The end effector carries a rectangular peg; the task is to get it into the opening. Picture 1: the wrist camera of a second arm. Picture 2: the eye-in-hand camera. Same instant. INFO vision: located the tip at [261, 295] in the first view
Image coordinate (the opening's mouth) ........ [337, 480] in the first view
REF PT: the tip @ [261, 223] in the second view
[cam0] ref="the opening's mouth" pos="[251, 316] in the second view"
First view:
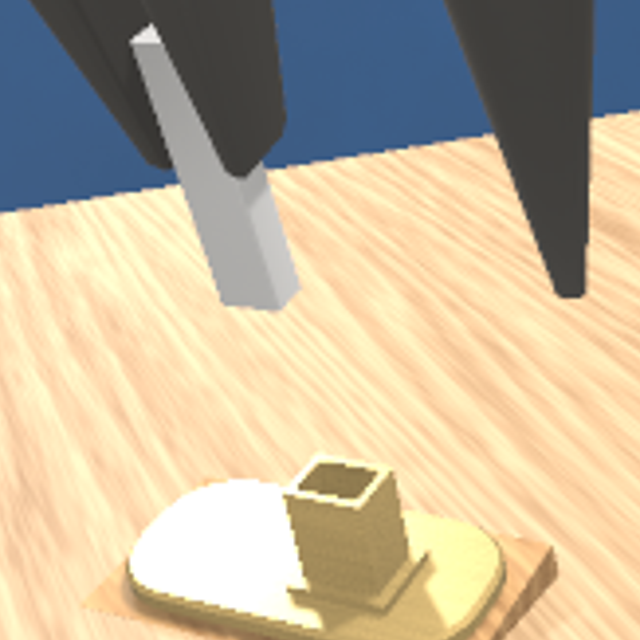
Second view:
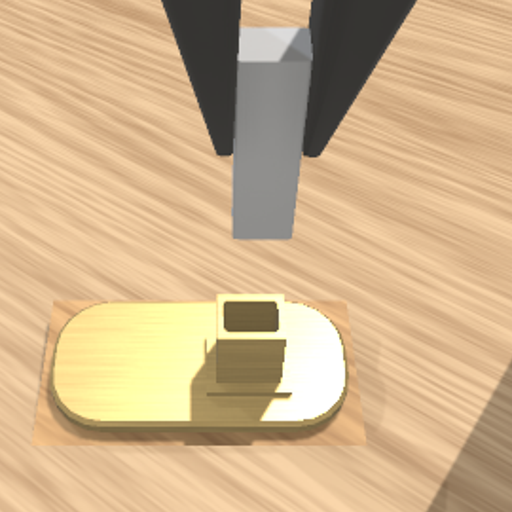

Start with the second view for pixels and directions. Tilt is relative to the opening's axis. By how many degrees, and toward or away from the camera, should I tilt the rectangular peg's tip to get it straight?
5 degrees, toward the camera.
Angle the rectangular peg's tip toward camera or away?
toward
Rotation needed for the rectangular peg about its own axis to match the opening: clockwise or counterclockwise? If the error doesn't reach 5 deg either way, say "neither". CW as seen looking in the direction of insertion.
neither
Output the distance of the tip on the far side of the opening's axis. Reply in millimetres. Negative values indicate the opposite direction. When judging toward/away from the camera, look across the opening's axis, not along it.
-7
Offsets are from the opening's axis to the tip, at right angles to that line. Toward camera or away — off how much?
7 mm toward the camera.
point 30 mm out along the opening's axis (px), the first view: [297, 305]
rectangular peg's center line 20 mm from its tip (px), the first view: [219, 166]
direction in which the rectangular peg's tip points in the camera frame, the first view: [0.16, 0.82, 0.55]
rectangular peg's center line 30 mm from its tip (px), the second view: [270, 92]
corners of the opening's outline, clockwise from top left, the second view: [222, 300], [277, 300], [280, 332], [223, 332]
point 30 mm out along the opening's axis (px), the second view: [257, 214]
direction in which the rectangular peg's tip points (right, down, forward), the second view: [0.01, 0.66, 0.75]
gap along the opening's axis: 36 mm
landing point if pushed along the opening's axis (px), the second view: [252, 347]
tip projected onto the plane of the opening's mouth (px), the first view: [313, 508]
